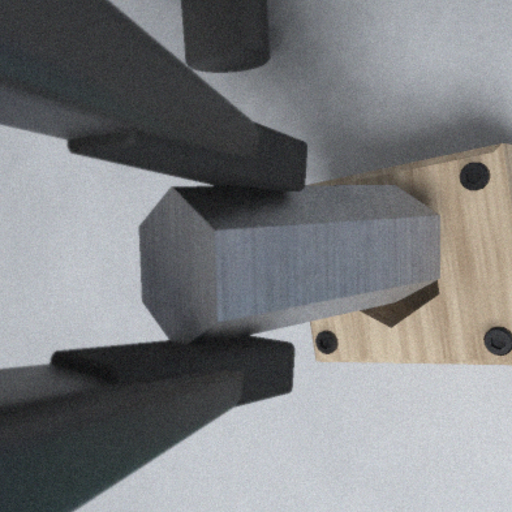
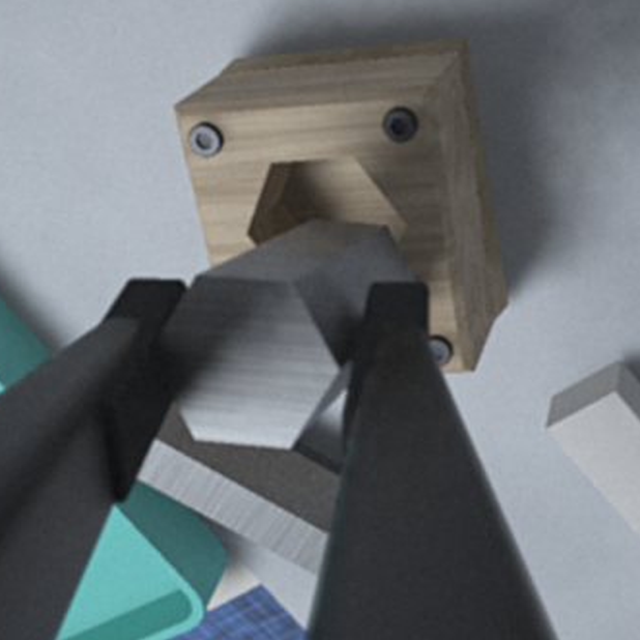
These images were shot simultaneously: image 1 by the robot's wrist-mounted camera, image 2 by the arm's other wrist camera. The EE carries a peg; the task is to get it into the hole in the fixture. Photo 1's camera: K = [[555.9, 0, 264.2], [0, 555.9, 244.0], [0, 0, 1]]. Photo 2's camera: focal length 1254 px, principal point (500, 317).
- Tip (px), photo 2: (348, 285)
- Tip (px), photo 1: (395, 244)
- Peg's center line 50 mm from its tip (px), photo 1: (187, 268)
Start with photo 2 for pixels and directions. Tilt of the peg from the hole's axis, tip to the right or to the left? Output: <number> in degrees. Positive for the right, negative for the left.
-2
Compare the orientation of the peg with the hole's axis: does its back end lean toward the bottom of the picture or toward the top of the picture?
Up
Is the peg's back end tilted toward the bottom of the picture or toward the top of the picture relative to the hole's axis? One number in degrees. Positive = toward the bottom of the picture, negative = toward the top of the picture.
-13
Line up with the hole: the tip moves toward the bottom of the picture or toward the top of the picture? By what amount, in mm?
Up, 6.6 mm
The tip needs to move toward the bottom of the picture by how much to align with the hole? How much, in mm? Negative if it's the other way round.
-6.6
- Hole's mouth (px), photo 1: (381, 266)
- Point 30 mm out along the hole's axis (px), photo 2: (265, 303)
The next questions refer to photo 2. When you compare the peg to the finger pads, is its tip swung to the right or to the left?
Right
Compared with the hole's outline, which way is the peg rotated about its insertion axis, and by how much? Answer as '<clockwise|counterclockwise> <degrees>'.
clockwise 8
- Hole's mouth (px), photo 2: (324, 229)
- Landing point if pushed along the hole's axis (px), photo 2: (360, 268)
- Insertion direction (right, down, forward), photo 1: [0.60, -0.11, 0.80]
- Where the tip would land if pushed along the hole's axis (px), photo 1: (409, 240)
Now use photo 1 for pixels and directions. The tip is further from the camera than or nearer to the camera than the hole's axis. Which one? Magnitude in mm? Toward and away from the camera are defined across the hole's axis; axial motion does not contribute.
Nearer, 8.0 mm
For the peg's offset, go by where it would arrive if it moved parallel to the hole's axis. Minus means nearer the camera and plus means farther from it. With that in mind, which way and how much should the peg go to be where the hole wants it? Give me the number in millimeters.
+8.0 mm
